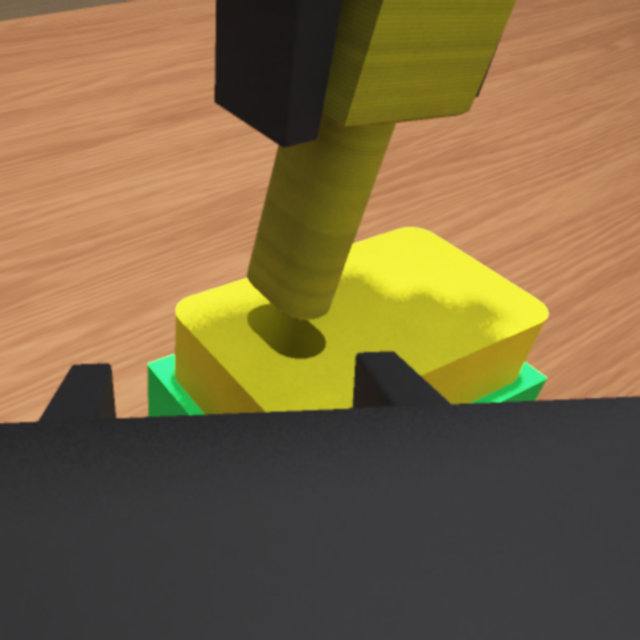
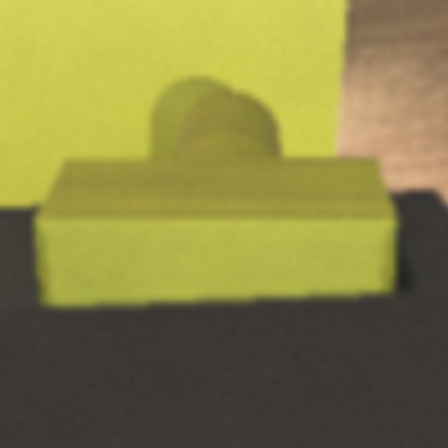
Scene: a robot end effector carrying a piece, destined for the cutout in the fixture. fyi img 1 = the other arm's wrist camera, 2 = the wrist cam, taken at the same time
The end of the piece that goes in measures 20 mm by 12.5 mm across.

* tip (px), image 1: (286, 291)
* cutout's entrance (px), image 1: (285, 330)
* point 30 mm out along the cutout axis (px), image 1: (306, 205)
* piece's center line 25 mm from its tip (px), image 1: (321, 176)
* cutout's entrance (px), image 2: (197, 149)
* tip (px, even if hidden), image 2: (229, 167)
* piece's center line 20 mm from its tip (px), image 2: (225, 223)
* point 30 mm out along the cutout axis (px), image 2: (214, 239)
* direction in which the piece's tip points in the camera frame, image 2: [0.09, -0.38, 0.92]
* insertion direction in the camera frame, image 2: [-0.02, -0.42, 0.91]
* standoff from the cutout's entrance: 12.4 mm
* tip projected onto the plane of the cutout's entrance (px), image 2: (221, 135)
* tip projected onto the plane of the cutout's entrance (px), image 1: (279, 339)
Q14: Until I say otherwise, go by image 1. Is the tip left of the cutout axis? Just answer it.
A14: yes
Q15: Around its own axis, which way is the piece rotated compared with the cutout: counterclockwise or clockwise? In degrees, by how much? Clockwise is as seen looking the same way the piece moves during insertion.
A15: 2 deg counterclockwise
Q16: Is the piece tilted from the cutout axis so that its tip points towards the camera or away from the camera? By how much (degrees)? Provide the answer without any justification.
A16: 2 deg towards
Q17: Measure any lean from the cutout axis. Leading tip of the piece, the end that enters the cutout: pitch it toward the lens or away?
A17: Away
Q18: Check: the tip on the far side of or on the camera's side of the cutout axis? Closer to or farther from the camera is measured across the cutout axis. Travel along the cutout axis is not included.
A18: camera's side
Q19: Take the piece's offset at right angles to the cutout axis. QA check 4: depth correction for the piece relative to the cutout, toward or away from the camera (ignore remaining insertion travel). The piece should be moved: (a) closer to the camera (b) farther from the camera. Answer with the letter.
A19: b
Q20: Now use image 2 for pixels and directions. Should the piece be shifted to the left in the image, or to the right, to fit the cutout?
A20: It should be shifted to the left.
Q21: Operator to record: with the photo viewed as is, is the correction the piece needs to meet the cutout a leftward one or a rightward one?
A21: Leftward
